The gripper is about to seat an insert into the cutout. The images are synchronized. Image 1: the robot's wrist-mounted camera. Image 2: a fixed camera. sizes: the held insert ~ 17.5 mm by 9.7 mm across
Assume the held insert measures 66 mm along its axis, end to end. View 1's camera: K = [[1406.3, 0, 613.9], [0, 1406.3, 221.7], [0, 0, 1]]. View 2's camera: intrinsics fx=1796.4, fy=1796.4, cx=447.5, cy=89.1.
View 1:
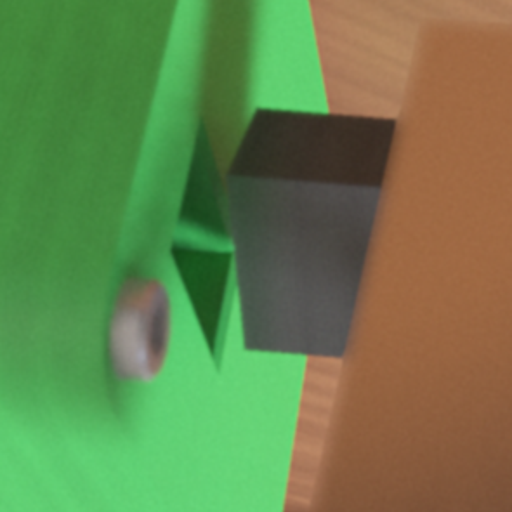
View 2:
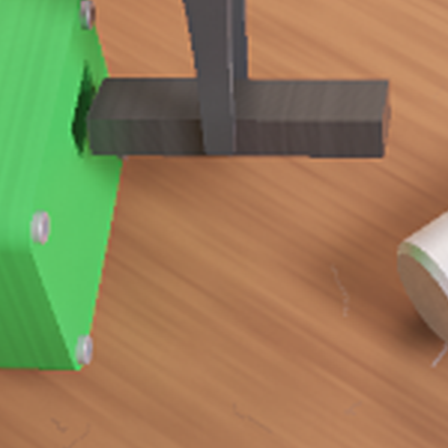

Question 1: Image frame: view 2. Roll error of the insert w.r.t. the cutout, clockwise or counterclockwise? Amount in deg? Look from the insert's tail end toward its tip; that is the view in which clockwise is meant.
clockwise, 21.2°

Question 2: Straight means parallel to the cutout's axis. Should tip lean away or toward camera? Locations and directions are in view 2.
toward

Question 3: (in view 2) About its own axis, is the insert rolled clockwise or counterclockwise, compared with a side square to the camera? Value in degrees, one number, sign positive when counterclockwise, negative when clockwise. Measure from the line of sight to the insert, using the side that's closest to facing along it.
32.4

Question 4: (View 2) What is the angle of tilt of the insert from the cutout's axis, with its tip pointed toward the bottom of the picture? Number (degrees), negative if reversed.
1.2

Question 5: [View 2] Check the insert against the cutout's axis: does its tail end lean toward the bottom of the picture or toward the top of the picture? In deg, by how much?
up, 1.2°

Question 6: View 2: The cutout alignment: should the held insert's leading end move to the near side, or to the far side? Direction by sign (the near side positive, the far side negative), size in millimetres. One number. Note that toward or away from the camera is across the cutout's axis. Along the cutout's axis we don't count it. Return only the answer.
1.7

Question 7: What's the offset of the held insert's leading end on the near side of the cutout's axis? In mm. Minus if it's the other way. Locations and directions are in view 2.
-1.7
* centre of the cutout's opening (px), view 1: (210, 250)
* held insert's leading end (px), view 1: (250, 230)
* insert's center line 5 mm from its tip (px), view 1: (312, 235)
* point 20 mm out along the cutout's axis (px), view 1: (460, 264)
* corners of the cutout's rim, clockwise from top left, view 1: (201, 125), (240, 252), (218, 365), (173, 249)
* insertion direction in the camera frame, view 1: [-1.00, -0.05, -0.04]
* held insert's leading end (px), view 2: (97, 116)
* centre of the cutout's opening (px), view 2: (83, 109)
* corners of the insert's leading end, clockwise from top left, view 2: (103, 77), (108, 113), (91, 155), (85, 118)
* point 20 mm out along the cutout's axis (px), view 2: (171, 112)
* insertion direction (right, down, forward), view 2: [-1.00, -0.03, 0.04]
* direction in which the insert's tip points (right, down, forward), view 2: [-1.00, -0.01, 0.07]
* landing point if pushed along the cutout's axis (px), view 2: (85, 115)
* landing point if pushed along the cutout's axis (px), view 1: (215, 228)

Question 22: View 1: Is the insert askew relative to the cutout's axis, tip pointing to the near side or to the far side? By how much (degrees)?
far side, 1.1°
